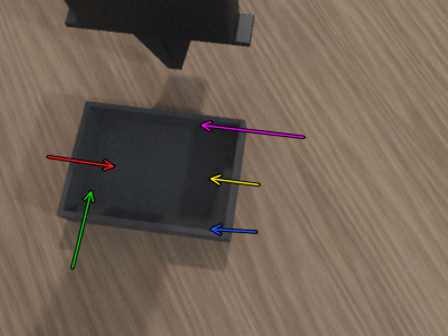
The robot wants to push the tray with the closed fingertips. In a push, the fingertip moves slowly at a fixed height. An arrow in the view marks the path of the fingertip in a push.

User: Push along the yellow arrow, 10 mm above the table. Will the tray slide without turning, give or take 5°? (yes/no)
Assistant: yes
